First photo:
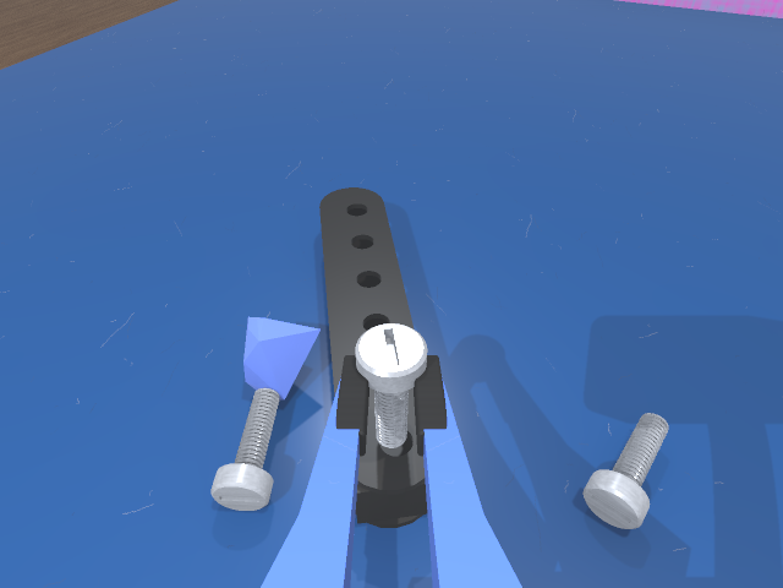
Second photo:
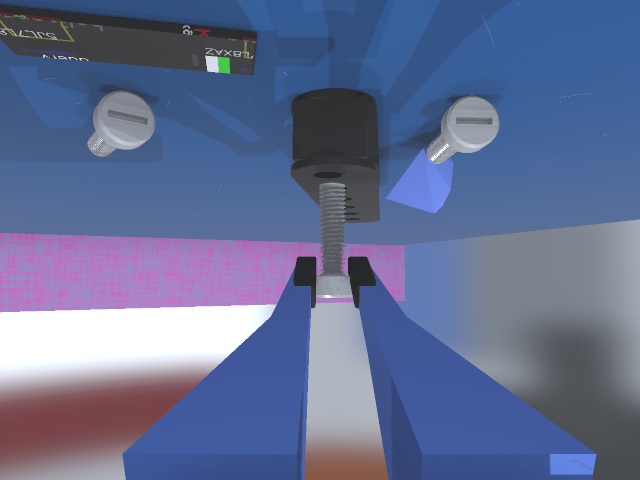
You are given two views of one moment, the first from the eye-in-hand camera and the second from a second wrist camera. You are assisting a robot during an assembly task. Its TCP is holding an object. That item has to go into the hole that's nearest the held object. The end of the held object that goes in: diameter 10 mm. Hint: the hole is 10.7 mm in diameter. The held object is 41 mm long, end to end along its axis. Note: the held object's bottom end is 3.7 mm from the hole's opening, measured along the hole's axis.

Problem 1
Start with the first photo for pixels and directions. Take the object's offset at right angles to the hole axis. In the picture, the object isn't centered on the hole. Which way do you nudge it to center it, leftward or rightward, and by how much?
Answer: Rightward, 1.5 mm

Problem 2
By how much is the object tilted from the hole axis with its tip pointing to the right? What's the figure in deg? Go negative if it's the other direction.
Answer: +0.1

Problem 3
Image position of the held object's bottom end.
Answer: (391, 435)

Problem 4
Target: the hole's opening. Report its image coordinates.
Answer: (396, 441)

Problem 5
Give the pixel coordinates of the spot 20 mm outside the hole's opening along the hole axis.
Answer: (396, 404)

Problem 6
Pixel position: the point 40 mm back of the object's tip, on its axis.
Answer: (391, 349)

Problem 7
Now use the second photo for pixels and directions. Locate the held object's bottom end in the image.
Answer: (332, 184)

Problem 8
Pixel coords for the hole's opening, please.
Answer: (328, 175)

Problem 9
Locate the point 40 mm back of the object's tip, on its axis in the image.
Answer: (332, 293)

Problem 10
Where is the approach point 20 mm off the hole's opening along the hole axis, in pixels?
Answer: (328, 228)

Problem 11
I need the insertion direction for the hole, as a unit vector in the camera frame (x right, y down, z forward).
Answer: [0.00, -1.00, 0.08]

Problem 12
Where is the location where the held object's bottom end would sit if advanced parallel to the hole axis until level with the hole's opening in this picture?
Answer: (332, 175)

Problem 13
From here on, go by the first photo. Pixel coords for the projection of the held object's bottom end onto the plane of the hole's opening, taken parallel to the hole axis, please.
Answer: (391, 441)

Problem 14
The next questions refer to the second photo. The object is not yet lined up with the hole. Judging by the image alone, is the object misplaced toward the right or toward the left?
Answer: Toward the right

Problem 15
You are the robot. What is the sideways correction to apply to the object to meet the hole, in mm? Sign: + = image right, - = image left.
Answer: -1.5 mm
